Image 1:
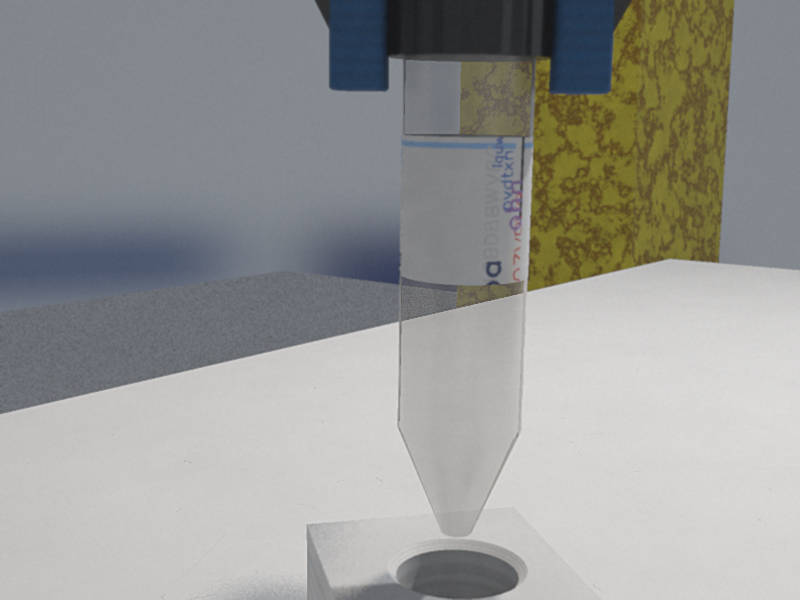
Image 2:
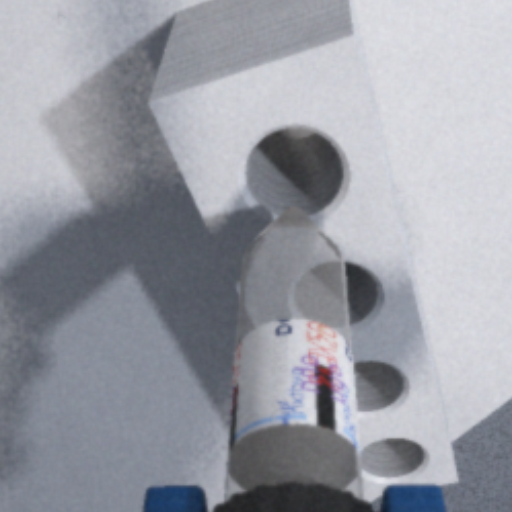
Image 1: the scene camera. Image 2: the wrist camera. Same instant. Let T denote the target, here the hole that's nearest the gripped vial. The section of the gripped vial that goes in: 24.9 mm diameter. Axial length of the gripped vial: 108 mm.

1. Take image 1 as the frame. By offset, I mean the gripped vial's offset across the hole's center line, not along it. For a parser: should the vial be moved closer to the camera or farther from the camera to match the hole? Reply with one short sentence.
It should be moved farther from the camera.
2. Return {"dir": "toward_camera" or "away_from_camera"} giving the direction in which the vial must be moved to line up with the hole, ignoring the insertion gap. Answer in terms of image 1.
{"dir": "away_from_camera"}
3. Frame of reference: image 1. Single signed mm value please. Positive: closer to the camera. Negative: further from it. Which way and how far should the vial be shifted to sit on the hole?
-5.0
